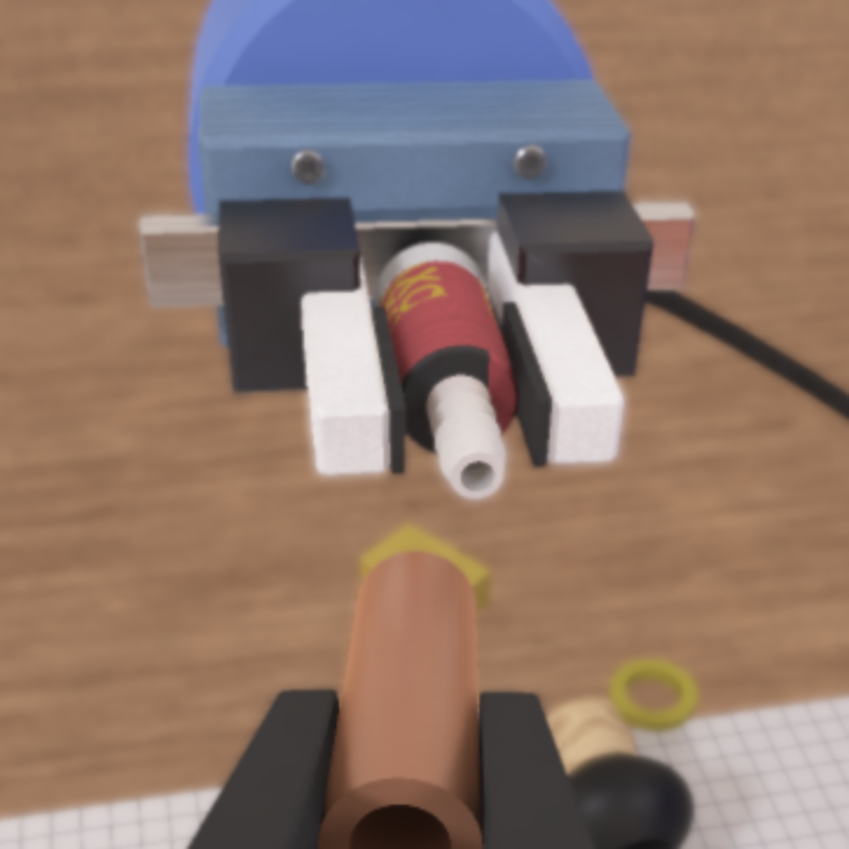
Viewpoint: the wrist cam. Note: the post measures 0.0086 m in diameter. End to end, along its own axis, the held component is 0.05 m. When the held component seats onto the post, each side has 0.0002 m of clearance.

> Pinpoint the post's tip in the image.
[477, 476]

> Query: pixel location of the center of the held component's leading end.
[416, 605]

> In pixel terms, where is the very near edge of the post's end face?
[473, 453]

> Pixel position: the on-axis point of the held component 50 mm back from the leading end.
[400, 843]

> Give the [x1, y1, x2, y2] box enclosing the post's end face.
[450, 452, 504, 499]

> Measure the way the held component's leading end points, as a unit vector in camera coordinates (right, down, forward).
[0.01, -0.51, 0.86]

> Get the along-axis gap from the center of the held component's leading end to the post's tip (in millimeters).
11.9 mm

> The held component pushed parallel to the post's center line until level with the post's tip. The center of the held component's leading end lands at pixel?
[406, 548]

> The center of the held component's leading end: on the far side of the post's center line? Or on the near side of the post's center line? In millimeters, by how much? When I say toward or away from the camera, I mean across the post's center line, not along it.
Far side, 8.3 mm

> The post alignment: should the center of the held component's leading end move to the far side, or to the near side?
Near side

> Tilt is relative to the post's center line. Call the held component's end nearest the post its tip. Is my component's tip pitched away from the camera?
Yes.

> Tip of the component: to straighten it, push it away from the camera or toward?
Toward

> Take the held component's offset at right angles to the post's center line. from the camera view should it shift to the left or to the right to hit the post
to the right

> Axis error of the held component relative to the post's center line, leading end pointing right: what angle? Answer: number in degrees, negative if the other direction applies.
5

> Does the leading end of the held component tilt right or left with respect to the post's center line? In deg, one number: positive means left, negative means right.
-5
